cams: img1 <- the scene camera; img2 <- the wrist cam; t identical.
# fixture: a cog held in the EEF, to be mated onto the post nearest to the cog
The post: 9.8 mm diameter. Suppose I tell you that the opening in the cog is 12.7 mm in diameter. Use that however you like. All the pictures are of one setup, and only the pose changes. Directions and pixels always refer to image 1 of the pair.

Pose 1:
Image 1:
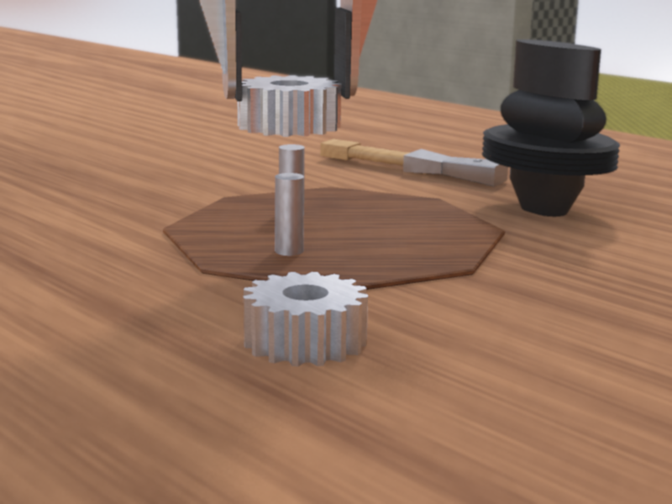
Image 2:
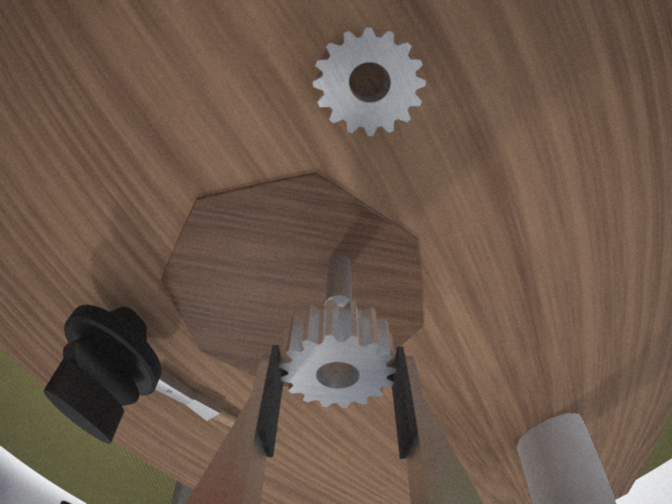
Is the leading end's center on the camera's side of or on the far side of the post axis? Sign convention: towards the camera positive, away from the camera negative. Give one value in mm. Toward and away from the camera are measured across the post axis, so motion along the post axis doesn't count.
0
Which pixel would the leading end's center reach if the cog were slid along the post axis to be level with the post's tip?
(289, 176)

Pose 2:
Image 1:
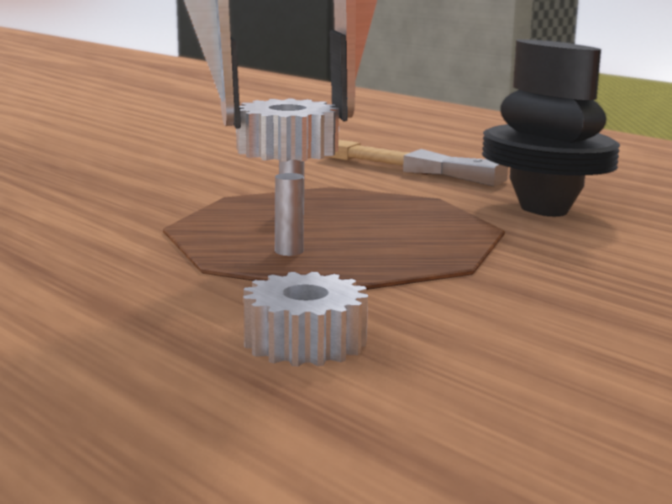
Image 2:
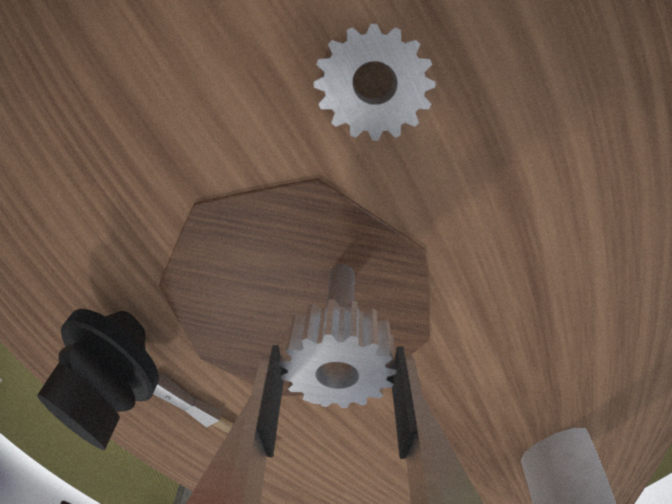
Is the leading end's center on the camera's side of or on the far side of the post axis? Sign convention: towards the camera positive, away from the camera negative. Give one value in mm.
-1
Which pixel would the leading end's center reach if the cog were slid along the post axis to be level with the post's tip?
(287, 176)

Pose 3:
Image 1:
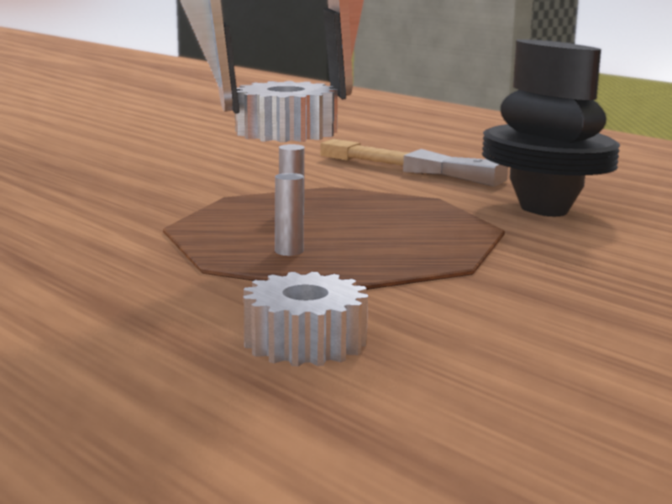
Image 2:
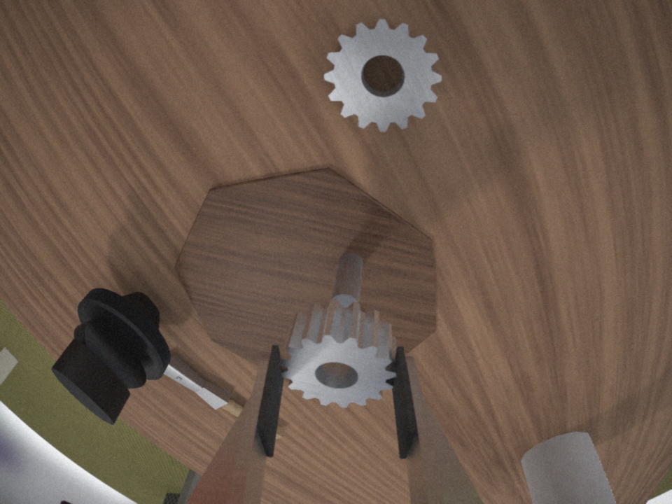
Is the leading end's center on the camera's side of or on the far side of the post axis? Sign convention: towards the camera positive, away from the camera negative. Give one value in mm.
-2
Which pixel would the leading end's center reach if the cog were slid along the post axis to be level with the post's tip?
(286, 175)

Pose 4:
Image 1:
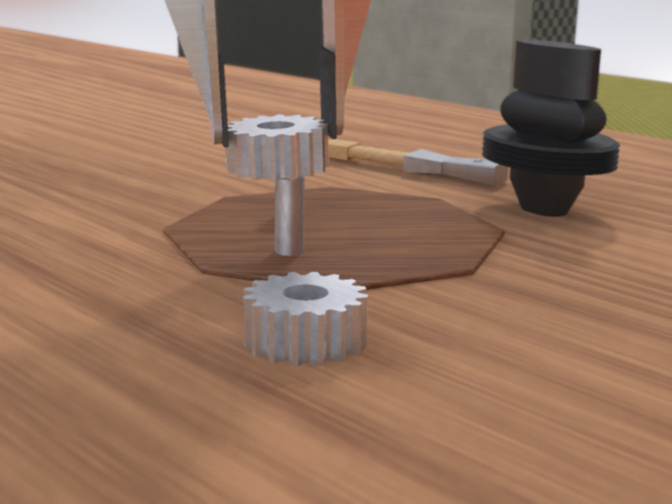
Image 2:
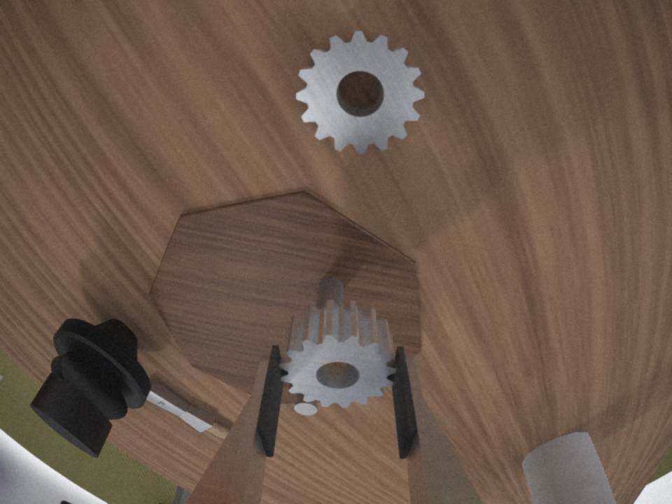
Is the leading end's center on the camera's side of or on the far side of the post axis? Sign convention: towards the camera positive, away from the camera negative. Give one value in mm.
3
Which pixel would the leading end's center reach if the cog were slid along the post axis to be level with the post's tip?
(277, 178)

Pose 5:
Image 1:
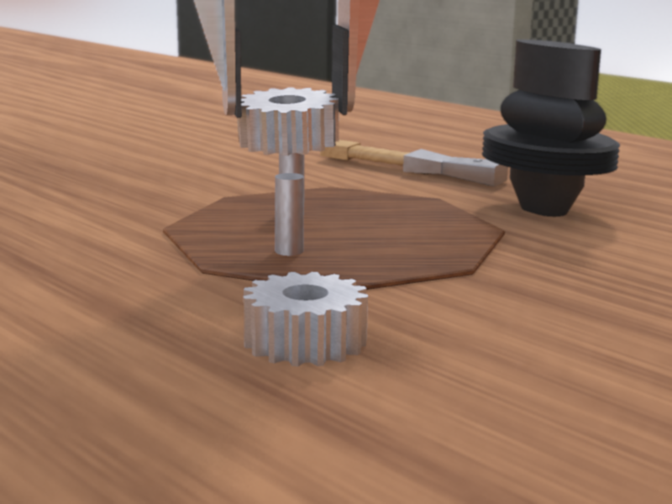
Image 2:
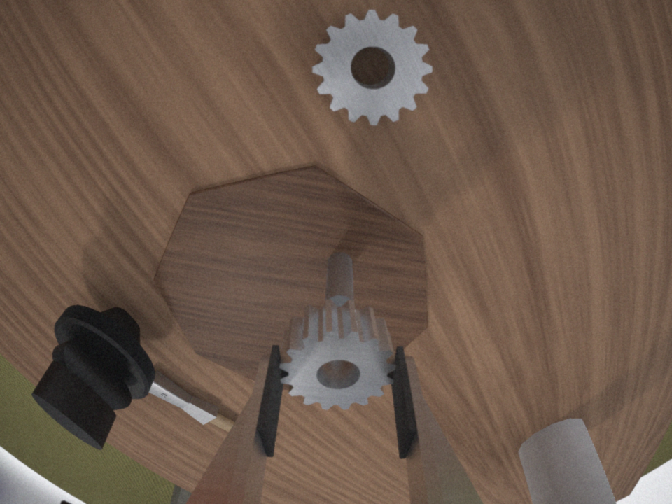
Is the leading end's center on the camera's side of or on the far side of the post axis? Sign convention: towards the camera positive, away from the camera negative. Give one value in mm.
-6
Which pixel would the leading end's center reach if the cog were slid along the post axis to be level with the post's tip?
(288, 172)

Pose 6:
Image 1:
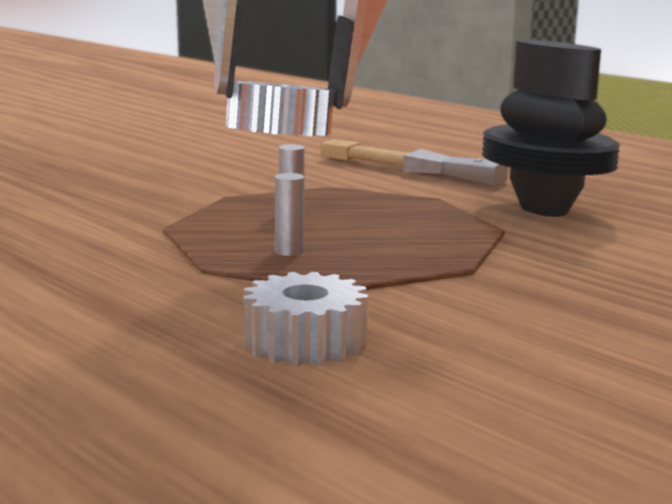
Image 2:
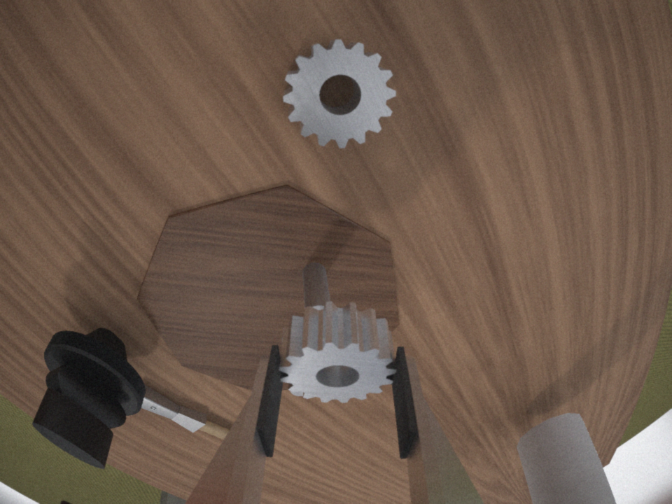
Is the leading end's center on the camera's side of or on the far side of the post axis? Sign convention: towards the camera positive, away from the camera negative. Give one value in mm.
7
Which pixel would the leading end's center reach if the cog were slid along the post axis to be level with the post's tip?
(278, 181)
